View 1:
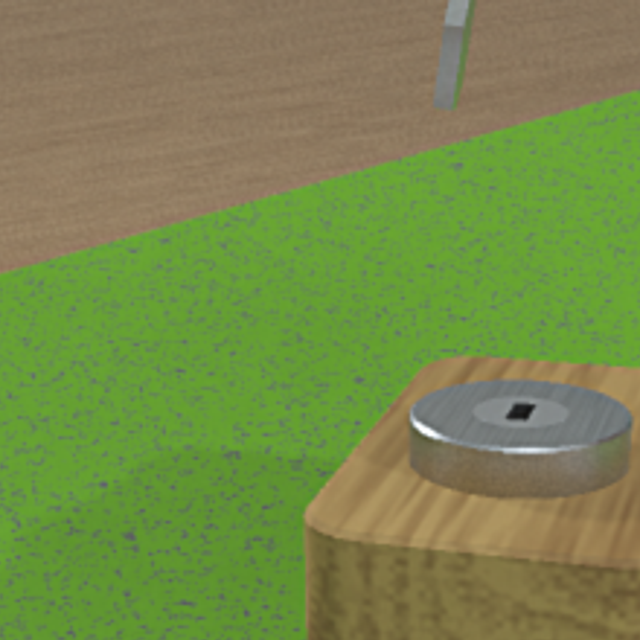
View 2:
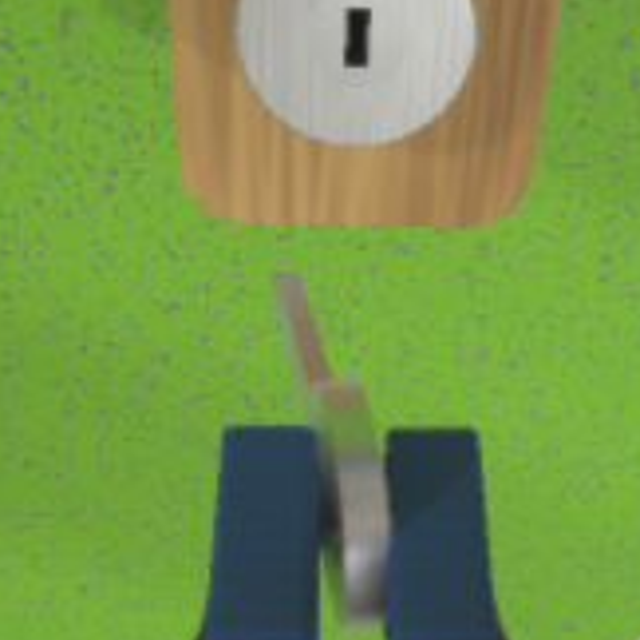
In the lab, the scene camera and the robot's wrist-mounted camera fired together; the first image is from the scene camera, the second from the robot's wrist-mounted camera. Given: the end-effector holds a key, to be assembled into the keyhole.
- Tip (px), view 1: (444, 109)
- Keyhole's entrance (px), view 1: (520, 412)
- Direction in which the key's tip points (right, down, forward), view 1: [-0.15, 0.93, 0.33]
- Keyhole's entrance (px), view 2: (357, 37)
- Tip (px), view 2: (284, 287)
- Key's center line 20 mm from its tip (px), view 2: (312, 382)
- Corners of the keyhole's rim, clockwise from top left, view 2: (345, 7), (371, 8), (368, 67), (343, 66)
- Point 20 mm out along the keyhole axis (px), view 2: (366, 121)
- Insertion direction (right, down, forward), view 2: [-0.09, -0.72, 0.69]
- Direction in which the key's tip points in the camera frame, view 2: [-0.22, -0.58, 0.78]
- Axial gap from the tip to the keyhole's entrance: 38.8 mm
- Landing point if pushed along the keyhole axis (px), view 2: (280, 101)
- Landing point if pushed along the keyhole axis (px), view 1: (437, 426)
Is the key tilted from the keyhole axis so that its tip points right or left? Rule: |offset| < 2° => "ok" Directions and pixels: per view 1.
Left
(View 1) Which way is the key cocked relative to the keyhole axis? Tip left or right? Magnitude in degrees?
Left, 8°
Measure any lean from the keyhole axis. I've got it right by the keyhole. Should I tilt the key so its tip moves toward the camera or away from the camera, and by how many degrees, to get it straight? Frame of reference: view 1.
Tip away from the camera, 9°
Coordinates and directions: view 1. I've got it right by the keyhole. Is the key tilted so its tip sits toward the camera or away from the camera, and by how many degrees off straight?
Tip toward the camera, 9°
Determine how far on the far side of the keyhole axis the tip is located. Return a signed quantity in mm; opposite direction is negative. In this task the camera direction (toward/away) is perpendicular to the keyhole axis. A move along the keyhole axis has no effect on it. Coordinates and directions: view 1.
-6.6
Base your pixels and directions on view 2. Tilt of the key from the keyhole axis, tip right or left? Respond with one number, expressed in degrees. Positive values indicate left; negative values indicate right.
7
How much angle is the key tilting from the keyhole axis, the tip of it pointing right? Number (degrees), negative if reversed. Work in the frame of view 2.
-7
